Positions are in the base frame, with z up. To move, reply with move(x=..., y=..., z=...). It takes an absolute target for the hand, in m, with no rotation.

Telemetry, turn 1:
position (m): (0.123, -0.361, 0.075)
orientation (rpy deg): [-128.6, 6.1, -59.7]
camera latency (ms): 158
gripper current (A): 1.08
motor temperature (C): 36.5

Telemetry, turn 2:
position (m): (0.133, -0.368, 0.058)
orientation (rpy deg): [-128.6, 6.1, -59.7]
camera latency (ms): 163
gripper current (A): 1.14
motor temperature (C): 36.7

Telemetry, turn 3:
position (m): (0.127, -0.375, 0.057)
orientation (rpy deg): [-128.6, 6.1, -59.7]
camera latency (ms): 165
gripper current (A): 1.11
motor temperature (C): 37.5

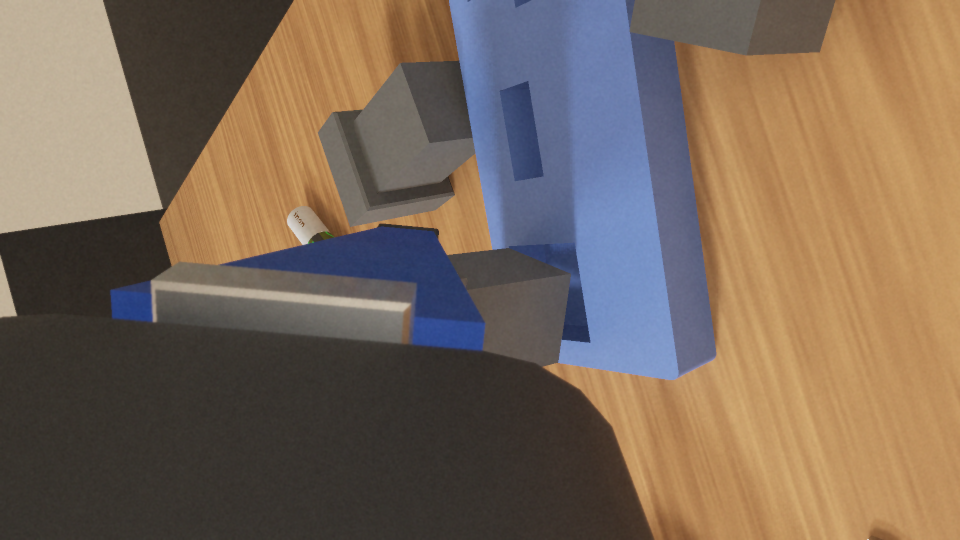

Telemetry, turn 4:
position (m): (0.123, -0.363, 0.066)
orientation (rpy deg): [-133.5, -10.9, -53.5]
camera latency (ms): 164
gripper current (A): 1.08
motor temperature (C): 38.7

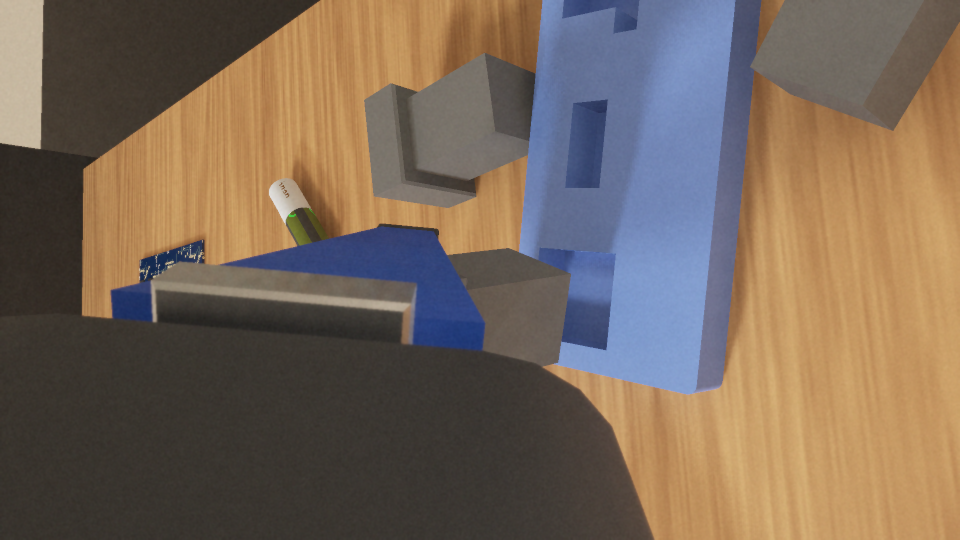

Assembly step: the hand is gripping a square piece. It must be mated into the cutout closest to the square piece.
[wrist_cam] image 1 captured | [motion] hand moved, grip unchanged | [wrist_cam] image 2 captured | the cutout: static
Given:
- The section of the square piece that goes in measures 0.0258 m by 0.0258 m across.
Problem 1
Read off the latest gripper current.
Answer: 1.08 A
